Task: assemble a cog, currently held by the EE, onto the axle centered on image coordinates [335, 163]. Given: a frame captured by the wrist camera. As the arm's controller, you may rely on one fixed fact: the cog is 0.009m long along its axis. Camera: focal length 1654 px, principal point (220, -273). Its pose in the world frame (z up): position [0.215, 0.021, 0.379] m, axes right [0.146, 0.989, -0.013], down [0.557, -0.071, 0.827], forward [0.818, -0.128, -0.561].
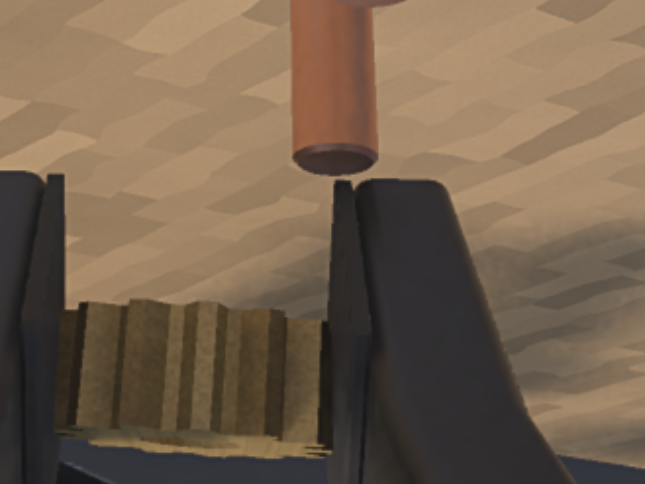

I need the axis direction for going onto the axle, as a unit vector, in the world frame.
[0.00, 0.00, -1.00]
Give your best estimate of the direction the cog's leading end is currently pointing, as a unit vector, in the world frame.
[-0.09, 0.07, -0.99]
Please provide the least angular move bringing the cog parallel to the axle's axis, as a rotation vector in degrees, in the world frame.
[-4, -5, 0]
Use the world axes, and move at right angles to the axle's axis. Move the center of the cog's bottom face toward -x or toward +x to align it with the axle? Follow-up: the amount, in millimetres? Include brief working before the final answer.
Move to the right ≈ 10.7 mm, along [0.12, 0.99, 0.00]
Move away from the viewer ≈ -8.5 mm, along [0.99, -0.12, 0.00]
x: 10.7 × 0.12 + -8.5 × 0.99 = -7.1 mm
=> -x, 7.1 mm
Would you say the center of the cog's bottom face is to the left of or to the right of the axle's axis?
left
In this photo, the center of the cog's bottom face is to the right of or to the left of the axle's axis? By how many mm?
left, 10.7 mm
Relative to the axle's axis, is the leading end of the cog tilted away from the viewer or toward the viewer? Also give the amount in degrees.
toward, 6 degrees
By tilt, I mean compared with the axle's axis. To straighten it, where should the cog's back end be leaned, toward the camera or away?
It should be leaned toward the camera.
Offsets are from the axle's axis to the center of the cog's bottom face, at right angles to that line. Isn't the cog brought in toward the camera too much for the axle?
No
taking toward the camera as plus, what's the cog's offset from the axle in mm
-8.5 mm
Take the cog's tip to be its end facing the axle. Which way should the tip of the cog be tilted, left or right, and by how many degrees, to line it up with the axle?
Left, 3 degrees
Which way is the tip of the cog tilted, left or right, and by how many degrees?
Right, 3 degrees
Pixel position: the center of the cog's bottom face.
(199, 324)
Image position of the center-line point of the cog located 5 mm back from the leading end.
(195, 391)
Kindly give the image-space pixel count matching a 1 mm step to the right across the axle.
12.9
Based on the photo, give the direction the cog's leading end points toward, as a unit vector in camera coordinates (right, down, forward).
[0.07, -0.88, 0.47]
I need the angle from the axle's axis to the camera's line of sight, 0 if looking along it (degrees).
71 degrees
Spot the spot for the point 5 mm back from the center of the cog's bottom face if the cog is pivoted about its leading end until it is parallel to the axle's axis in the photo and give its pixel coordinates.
(198, 390)
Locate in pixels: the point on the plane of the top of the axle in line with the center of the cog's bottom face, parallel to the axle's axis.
(202, 198)
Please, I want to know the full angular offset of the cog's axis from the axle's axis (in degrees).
7 degrees
